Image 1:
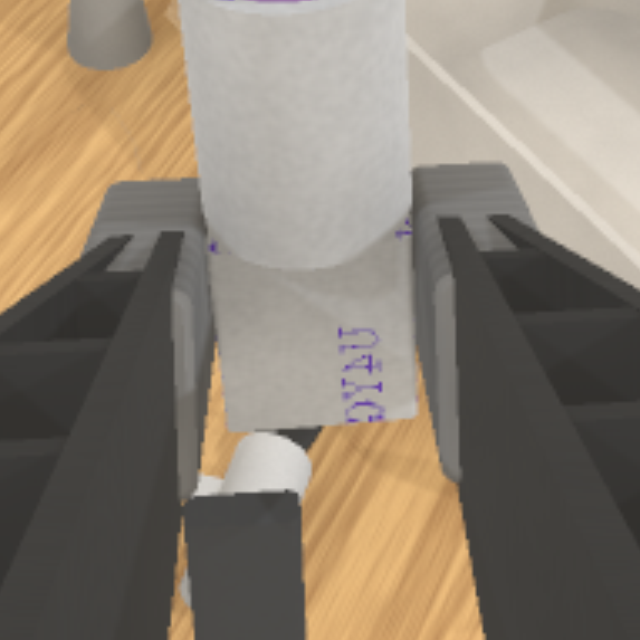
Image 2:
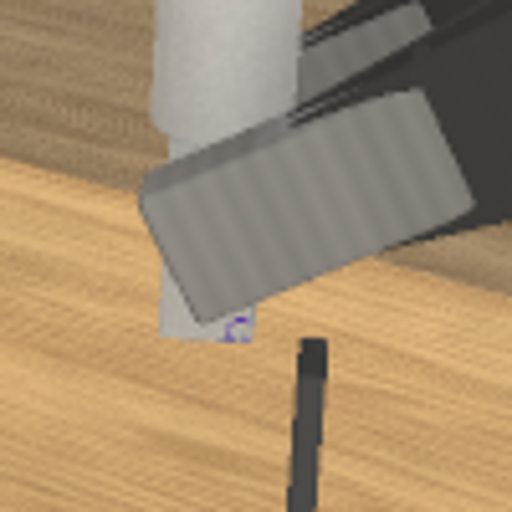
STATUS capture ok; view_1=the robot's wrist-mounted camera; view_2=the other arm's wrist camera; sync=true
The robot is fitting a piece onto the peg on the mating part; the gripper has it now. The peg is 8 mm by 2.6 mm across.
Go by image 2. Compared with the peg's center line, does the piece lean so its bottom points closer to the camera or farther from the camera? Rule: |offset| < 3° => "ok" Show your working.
Bottom at [210, 308]
20 mm back along its center line: [223, 93]
If it were straight, that would be at [225, 91]
The difference has a component of 2.2 px closer to the camera
At about 3.78 px/mm, that's 2.2 / 3.78 = 0.6 mm
Its top leans asin(0.6 / 20) = 2° that way, so its bottom points farther from the camera
Answer: ok

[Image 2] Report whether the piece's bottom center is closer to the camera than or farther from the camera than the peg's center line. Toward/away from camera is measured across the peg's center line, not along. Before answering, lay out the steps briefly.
Image 2: bottom at [210, 308], peg at [312, 357]
Image 1: bottom at [321, 382], peg at [241, 508]
Let g be the gap along the axis, d the offset away from image 2's camera, and s the offset to the right in image 2
s ≈ -9.1 mm
In image 2 it looks 3.5 mm out along the axis: 0.91 g + 0.42 d + 0.01 s = 3.5
In image 1 it looks 6.4 mm across the axis (right is positive): 1.0 d - 0.05 s = 6.4
Solving: g = 1.2 mm, d = 5.9 mm
Answer: Farther

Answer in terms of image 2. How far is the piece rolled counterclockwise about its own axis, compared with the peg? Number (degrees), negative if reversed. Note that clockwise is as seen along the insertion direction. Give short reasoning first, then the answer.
Across its bottom, its midline runs from [164, 304] to [256, 311]
Matched to the peg, that would run from [164, 304] to [256, 311]
So it's rolled about 0°
Answer: 0
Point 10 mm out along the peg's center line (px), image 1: [234, 410]
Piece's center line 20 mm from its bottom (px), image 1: [305, 178]
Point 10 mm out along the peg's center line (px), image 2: [321, 247]
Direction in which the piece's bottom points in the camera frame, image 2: [-0.07, 0.96, 0.27]
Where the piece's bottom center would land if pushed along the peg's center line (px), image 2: [209, 321]
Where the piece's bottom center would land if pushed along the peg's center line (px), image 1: [321, 394]
